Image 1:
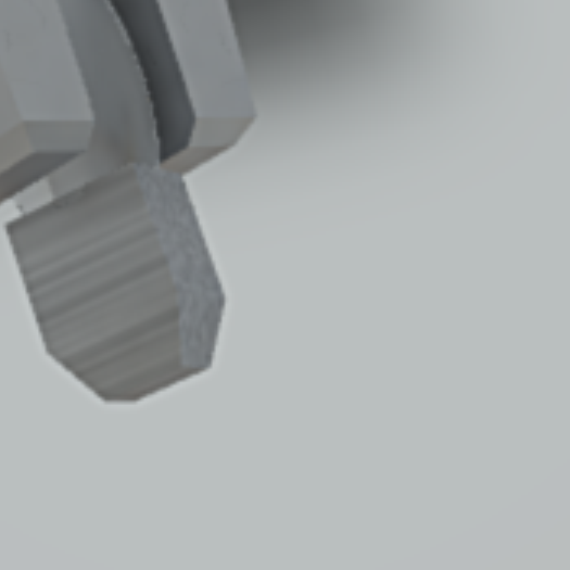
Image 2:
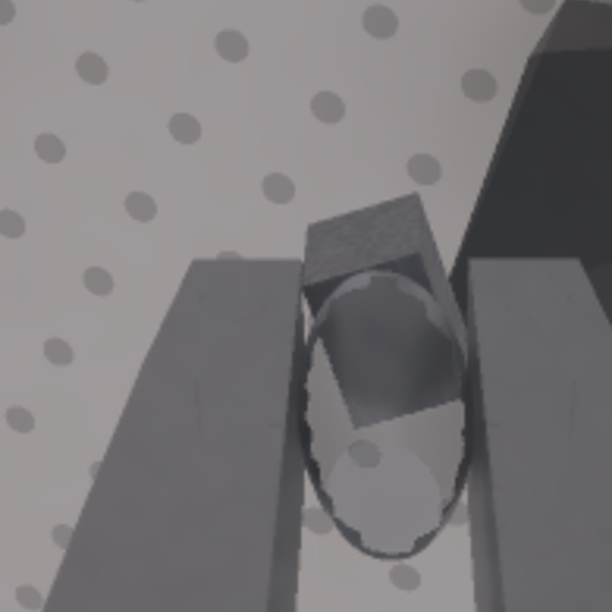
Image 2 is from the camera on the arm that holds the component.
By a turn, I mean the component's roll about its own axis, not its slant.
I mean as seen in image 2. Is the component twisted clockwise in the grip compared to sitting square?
No
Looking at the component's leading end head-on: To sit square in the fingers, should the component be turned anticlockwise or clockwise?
Anticlockwise
